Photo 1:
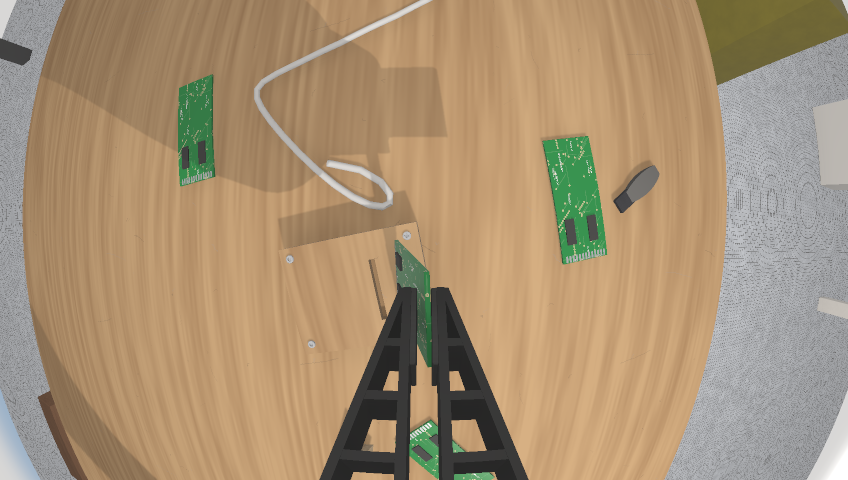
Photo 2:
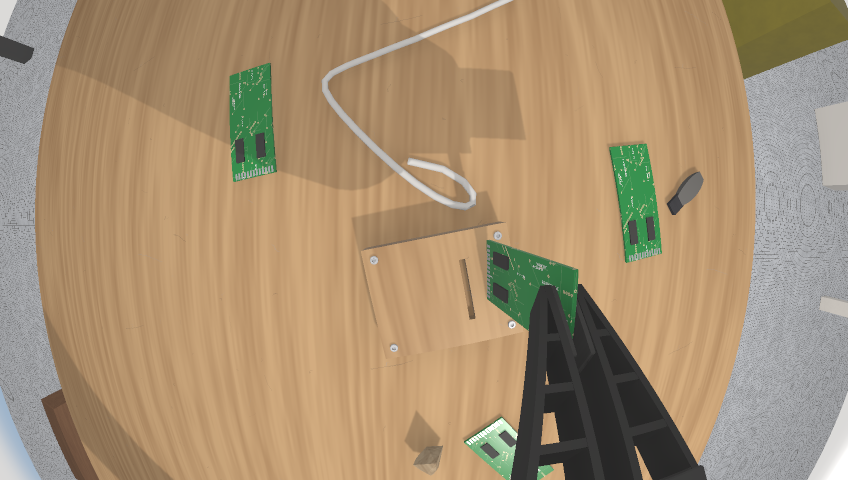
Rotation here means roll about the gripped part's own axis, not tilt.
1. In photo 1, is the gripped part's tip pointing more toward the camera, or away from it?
Away
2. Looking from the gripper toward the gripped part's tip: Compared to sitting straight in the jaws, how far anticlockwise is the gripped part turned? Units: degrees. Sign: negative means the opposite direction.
2
